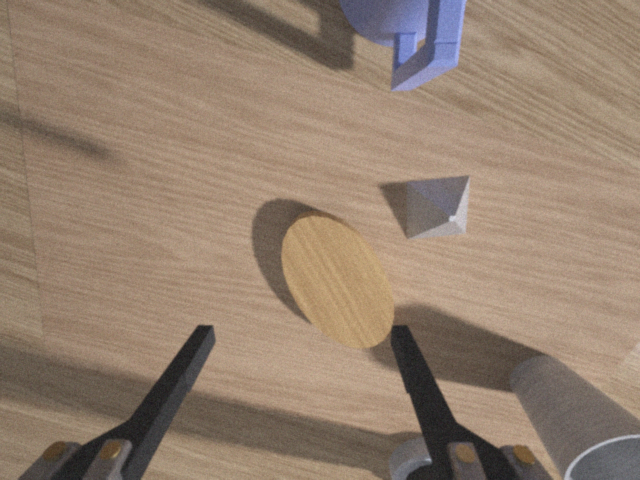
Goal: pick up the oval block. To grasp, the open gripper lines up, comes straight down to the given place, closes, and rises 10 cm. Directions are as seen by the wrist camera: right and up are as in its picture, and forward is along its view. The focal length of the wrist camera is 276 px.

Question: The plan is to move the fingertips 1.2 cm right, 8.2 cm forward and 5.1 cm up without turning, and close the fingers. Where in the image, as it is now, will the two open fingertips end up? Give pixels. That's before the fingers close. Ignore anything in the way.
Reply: (271, 229) and (378, 229)

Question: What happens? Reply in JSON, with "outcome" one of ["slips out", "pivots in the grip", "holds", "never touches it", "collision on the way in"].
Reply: {"outcome": "slips out"}

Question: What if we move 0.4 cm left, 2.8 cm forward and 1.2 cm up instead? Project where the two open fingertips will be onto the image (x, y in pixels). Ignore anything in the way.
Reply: (226, 295) and (370, 295)

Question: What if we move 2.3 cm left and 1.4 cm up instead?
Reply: (165, 302) and (341, 302)
